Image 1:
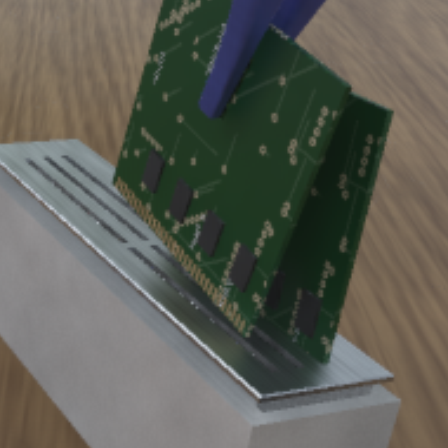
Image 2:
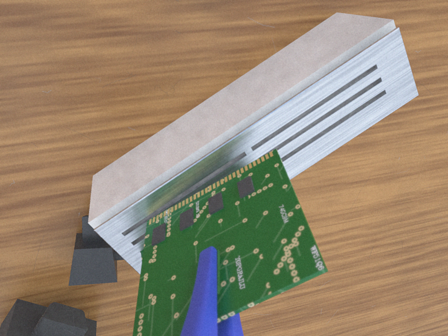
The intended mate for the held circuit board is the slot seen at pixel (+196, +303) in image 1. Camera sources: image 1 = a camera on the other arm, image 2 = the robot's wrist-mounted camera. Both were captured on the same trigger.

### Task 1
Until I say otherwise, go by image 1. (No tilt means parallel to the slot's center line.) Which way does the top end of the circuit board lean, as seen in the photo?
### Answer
Right

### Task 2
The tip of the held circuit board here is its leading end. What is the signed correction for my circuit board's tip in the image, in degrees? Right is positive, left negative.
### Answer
7°

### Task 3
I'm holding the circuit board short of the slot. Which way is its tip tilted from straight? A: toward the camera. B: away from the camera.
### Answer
B

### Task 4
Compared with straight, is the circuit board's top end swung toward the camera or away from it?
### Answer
The top end is swung toward the camera.

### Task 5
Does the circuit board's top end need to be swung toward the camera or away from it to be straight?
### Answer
The top end needs to be swung away from the camera.

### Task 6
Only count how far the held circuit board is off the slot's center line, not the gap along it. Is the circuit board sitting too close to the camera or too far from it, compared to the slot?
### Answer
Too far

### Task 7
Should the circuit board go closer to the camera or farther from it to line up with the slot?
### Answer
Closer

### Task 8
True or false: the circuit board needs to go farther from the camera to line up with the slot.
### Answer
False

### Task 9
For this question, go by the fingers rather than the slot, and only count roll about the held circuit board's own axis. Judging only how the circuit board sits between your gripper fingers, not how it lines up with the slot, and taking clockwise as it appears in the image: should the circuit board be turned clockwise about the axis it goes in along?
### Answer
No

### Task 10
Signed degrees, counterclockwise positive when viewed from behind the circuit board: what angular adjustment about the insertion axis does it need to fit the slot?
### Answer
-2

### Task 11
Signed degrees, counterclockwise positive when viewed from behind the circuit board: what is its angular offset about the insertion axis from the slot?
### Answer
+2

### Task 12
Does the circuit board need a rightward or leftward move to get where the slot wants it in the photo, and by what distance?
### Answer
Rightward, 7.4 mm

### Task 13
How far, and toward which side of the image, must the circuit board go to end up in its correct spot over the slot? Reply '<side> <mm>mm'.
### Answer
right 7.4mm

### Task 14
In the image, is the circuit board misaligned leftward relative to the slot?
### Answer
Yes
